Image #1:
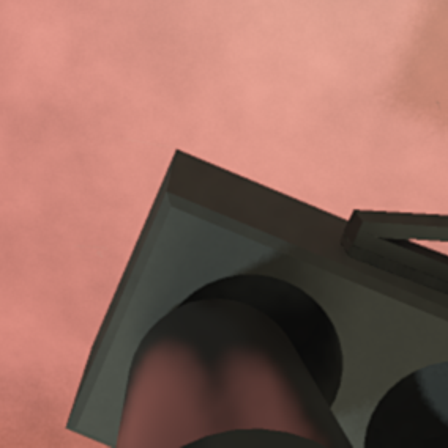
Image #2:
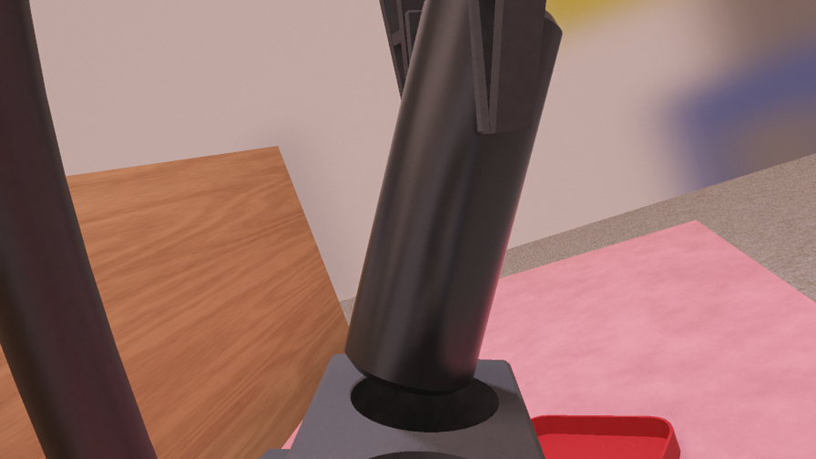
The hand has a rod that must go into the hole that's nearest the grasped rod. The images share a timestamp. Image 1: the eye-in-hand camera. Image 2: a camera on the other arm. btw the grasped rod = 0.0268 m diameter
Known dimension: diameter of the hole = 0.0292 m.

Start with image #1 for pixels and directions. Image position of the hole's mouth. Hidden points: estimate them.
(249,364)
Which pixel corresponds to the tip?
(215,385)
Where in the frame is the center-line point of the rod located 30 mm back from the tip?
(226,444)
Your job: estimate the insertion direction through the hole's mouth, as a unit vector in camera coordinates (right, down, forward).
[0.03, -0.11, 0.99]
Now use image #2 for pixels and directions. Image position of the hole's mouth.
(424,395)
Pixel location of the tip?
(406,369)
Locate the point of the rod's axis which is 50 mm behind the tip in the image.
(465,127)
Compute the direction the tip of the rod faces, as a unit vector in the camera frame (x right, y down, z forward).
[-0.23, 0.97, 0.12]
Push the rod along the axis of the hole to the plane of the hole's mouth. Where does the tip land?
(406,386)
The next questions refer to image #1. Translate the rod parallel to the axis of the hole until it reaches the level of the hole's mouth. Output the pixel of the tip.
(215,375)
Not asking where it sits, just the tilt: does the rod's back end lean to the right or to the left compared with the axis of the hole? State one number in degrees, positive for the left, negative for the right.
-3
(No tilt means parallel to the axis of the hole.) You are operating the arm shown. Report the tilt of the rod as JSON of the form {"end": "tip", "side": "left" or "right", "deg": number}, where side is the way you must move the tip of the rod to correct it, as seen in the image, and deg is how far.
{"end": "tip", "side": "right", "deg": 3}
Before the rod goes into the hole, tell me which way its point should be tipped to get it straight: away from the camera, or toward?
Toward
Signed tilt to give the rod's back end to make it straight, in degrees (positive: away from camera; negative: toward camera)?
+11°
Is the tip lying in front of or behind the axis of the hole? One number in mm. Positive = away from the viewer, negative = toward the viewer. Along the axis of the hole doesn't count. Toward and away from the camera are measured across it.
1.8
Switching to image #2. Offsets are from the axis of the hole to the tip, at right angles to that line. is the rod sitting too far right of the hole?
no
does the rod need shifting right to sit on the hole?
yes
